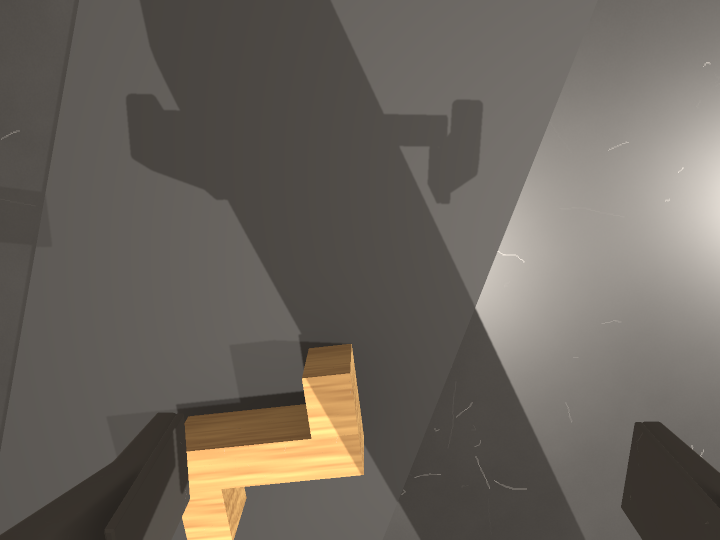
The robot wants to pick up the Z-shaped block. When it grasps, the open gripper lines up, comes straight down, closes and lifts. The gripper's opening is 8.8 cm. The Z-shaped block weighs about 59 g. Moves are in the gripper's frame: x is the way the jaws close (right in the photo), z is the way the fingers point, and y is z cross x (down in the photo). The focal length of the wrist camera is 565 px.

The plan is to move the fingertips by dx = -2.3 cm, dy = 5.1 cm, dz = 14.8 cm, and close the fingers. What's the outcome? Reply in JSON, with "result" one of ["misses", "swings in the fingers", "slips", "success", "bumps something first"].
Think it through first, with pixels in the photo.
Open fingertips: (238, 369) and (423, 372)
Their height above the table: 0.7 cm
Way in: clear.
The fingers overlap it by 2.5 cm from their tips.
Width at the pads: 2.2 cm
Once gripped, the pads press on it head-on.
Weight: about 59 g
Center of mass: (271, 444), 4.5 cm horizontally from the middle of where it's gripped
The pads can hold that.
Answer: {"result": "success"}
